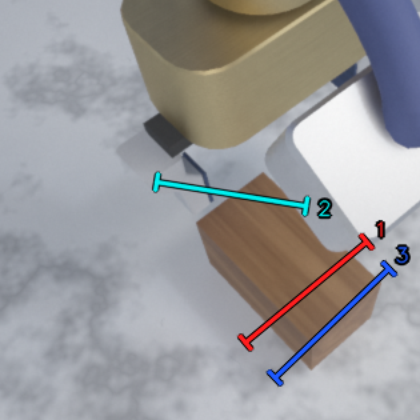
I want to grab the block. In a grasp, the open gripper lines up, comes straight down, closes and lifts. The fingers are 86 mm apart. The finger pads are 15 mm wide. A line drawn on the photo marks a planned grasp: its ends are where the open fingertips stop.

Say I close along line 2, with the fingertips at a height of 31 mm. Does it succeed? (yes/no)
no
